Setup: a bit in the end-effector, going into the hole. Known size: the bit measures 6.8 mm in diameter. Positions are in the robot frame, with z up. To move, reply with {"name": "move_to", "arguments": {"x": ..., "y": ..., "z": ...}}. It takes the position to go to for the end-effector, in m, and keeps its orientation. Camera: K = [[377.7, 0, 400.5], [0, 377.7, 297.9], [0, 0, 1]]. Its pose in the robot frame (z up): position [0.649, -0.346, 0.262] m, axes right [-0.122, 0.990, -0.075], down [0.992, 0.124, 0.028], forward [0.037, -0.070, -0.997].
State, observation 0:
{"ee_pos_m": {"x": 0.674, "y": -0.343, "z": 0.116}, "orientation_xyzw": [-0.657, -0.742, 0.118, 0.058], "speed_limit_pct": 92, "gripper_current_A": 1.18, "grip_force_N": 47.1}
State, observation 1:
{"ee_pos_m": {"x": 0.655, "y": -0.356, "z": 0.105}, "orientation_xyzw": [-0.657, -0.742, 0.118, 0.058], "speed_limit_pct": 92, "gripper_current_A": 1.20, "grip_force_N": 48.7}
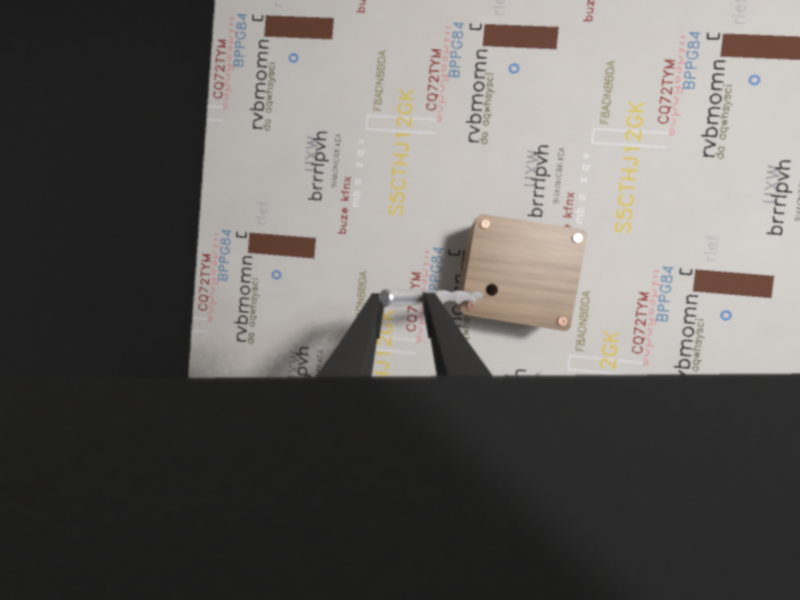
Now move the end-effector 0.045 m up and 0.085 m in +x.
{"name": "move_to", "arguments": {"x": 0.740, "y": -0.356, "z": 0.150}}
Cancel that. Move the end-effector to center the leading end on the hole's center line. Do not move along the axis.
{"name": "move_to", "arguments": {"x": 0.650, "y": -0.347, "z": 0.105}}
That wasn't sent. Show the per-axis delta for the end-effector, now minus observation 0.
{"x": -0.019, "y": -0.013, "z": -0.011}
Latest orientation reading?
[-0.657, -0.742, 0.118, 0.058]
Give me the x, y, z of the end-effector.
{"x": 0.655, "y": -0.356, "z": 0.105}
